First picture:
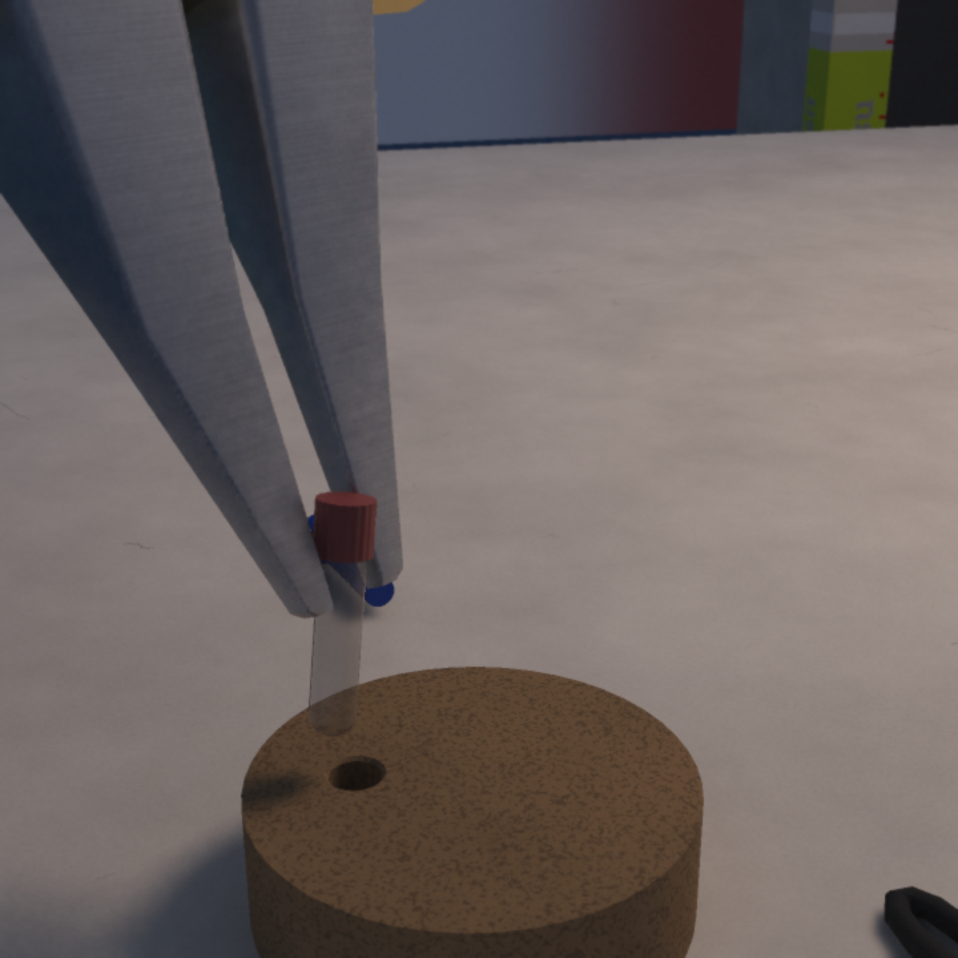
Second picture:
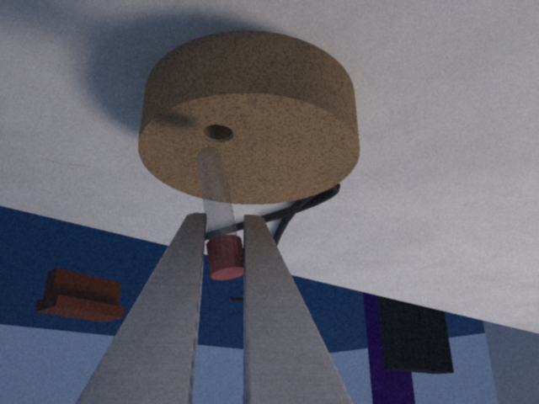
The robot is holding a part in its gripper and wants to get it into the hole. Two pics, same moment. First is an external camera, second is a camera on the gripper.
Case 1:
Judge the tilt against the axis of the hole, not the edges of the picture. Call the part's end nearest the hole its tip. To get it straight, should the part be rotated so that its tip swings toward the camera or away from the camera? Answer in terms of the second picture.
Toward the camera
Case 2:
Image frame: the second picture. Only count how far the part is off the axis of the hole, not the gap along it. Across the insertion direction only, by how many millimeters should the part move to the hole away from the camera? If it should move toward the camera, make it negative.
+3.0 mm
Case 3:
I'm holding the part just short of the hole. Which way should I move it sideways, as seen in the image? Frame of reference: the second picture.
Right.
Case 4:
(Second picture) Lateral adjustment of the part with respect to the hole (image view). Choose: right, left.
Right
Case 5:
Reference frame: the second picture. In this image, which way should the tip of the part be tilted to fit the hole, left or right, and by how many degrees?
Right, 11 degrees
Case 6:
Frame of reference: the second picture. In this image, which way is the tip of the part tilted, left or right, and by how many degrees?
Left, 11 degrees
